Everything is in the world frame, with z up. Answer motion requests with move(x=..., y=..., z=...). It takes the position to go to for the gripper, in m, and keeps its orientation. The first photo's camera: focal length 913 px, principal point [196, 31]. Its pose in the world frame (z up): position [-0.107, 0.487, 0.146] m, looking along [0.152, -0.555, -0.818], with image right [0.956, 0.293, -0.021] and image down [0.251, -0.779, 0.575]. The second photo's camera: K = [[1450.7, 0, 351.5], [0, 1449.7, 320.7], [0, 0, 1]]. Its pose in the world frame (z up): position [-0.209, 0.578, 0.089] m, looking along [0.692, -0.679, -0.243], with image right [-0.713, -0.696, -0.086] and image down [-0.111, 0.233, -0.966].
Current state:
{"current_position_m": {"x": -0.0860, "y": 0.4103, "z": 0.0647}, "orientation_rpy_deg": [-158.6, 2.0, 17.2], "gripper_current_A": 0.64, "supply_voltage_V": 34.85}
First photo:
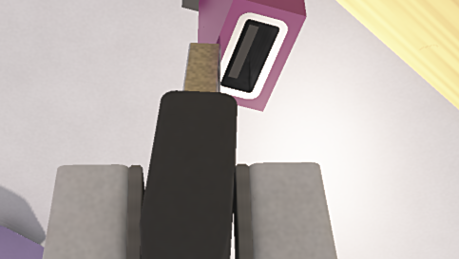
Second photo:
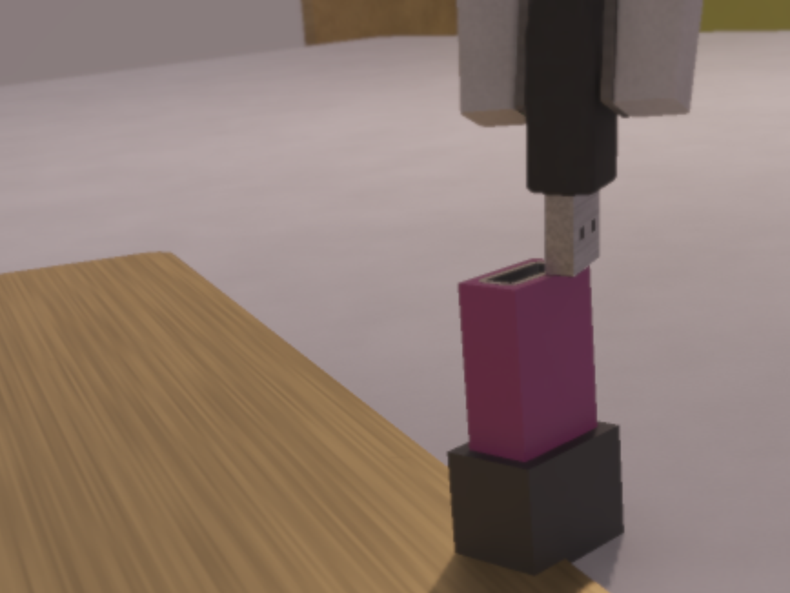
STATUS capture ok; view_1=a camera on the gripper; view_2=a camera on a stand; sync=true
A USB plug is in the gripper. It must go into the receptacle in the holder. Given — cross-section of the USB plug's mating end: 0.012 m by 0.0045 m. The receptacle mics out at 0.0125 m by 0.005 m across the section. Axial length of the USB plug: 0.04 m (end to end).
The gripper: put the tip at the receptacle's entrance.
move(x=-0.0810, y=0.4153, z=0.0644)

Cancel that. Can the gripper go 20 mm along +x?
move(x=-0.0660, y=0.4103, z=0.0647)
